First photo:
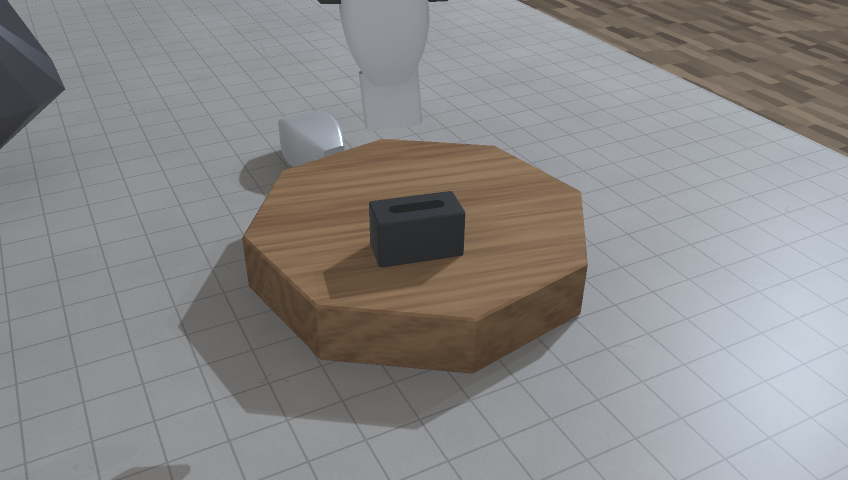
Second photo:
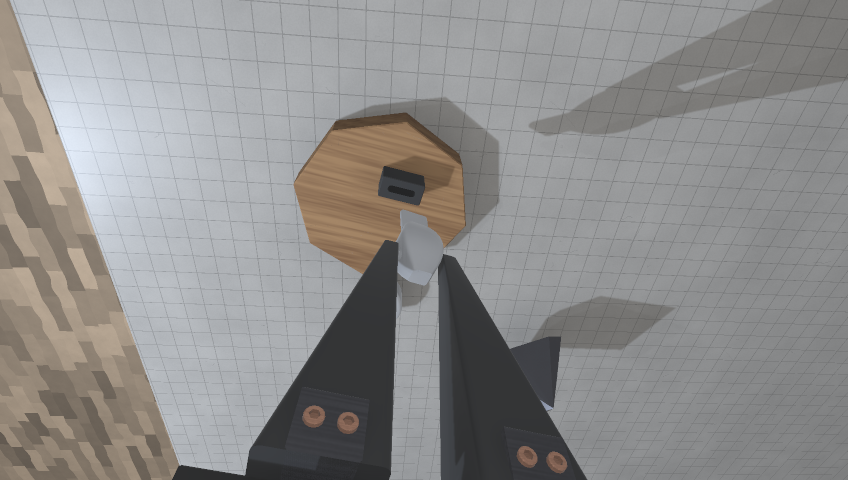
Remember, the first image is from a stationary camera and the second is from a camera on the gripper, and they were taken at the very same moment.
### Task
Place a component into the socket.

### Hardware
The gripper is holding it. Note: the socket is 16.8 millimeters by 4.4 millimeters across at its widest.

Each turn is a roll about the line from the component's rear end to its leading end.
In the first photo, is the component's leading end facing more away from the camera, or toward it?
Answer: Away
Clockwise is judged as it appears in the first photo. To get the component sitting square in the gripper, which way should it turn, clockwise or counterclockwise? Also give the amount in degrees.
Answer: 7 degrees counterclockwise
